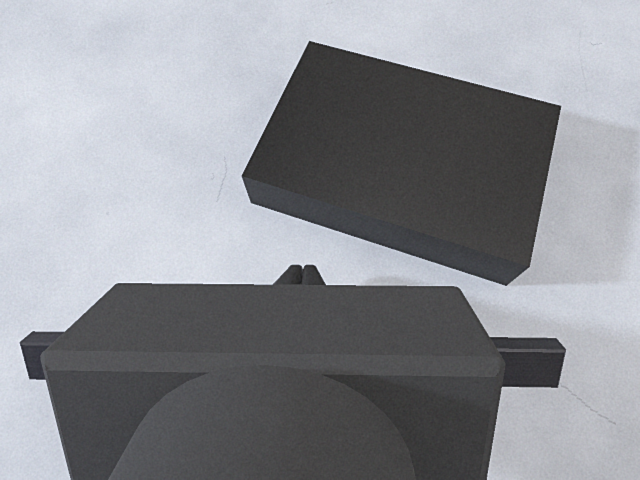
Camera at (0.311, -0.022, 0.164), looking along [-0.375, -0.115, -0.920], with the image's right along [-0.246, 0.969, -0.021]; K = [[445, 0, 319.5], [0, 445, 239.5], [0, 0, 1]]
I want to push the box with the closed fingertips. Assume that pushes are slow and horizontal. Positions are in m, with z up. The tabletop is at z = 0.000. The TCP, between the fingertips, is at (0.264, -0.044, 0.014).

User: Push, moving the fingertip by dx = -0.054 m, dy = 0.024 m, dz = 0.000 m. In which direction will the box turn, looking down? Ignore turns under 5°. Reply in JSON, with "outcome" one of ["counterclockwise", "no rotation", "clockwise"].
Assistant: {"outcome": "no rotation"}

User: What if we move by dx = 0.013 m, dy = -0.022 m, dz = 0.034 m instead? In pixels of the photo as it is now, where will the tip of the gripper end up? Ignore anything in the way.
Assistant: (207, 260)

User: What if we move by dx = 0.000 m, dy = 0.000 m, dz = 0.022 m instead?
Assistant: (299, 250)

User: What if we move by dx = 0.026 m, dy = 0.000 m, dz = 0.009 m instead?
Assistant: (280, 338)
